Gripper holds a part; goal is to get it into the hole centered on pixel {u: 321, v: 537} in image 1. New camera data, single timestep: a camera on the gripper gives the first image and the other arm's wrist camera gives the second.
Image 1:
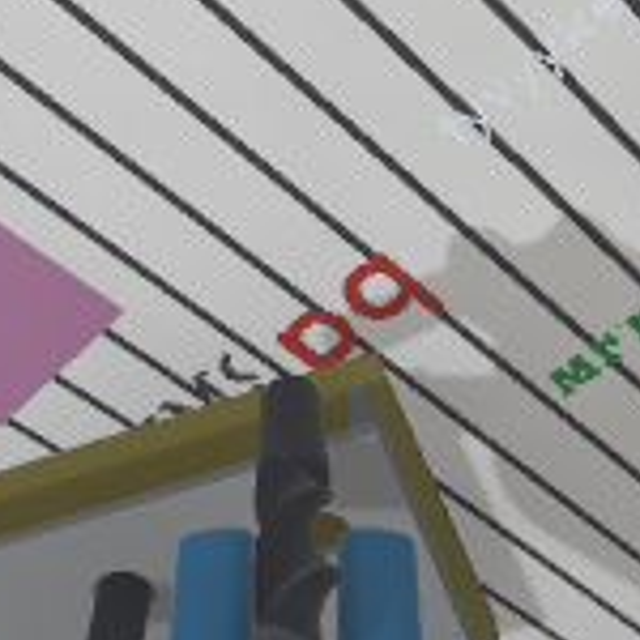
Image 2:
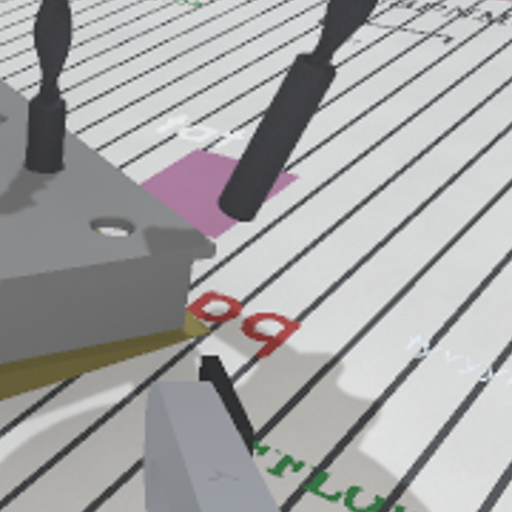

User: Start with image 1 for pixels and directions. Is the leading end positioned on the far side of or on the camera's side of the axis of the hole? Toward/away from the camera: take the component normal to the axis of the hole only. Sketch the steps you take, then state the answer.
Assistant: Image 1: leading end at (290,402), hole at (321,537)
Image 2: leading end at (233,213), hole at (112,224)
Let g be the gap along the axis, d the offset away from image 1's camera, and s the offset to the right in image 1
s ≈ -4.6 mm
In image 1 it looks -18.3 mm out along the axis: 0.65 g + 0.76 d + 0.01 s = -18.3
In image 2 it looks 4.7 mm out along the axis: 0.91 g - 0.07 d - 0.42 s = 4.7
Solving: g = 1.1 mm, d = -25.0 mm
Answer: Camera's side
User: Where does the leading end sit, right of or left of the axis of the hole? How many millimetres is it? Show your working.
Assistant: Leading end at (290,402), hole at (321,537)
Gap along the axis ≈ 1.2 mm
Pushed straight in, it lands at (290,397)
Its miss has a component of 32.0 px left
Scale that way ≈ 6.99 px/mm
Offset = 32.0 / 6.99 = 4.6 mm
Answer: Left, 4.6 mm
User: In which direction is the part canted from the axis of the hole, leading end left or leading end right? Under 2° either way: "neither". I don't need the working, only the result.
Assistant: neither
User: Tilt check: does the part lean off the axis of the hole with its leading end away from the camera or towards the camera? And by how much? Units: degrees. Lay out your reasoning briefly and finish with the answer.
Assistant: If it were straight, the part would be seen about 34° from end-on
It's seen about 15° from end-on
Its tail end leans 34 - 15 = 19° towards the camera, so its leading end points away from the camera
Answer: Away, 19°
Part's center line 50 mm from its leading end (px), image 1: (294,535)
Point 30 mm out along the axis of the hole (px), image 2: (128,77)
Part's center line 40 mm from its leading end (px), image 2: (334,33)
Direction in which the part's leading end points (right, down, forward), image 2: [-0.38, 0.82, 0.43]
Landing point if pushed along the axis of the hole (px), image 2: (232,218)
